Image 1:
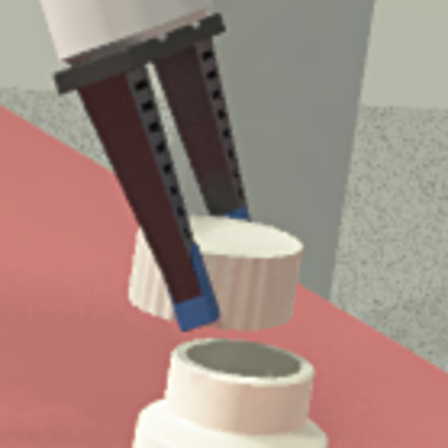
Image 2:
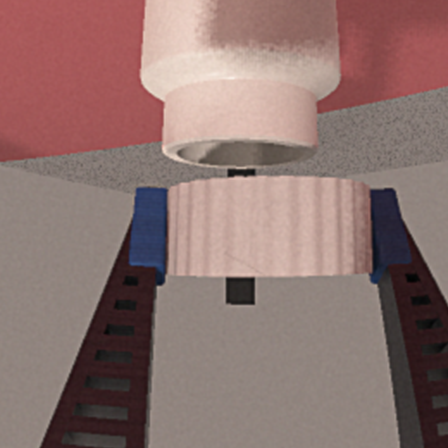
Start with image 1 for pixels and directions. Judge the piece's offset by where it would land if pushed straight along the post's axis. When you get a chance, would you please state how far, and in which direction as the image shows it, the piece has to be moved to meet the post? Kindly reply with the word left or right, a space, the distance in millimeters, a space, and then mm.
right 11 mm
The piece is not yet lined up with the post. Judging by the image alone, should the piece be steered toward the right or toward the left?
Toward the right
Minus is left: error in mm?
-11 mm
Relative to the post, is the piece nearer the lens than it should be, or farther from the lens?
Farther
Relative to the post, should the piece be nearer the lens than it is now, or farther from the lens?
Nearer
